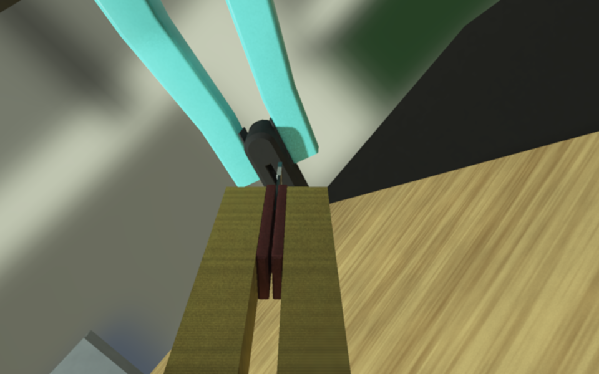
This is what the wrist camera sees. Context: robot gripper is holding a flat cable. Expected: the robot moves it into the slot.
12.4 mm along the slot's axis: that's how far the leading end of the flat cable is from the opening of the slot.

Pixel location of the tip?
[280, 172]

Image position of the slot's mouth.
[273, 174]

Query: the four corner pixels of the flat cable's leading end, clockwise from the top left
[278, 161], [282, 161], [282, 182], [278, 182]

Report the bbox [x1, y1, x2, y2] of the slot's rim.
[265, 163, 281, 185]

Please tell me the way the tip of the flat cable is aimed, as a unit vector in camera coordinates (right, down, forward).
[0.00, -0.43, 0.90]

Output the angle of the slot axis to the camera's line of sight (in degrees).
24.1°

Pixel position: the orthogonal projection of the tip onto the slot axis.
[271, 190]

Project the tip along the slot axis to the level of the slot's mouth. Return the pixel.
[281, 157]

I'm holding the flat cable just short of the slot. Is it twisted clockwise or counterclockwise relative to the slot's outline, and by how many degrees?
Clockwise, 26.1 degrees.

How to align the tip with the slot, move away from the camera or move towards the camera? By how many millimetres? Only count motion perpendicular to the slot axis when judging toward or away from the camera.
Away, 6.5 mm

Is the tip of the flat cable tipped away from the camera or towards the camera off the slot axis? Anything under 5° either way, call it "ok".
ok

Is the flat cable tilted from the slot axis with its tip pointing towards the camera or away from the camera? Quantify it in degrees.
0.0°

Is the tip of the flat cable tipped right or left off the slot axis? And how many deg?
0.0°
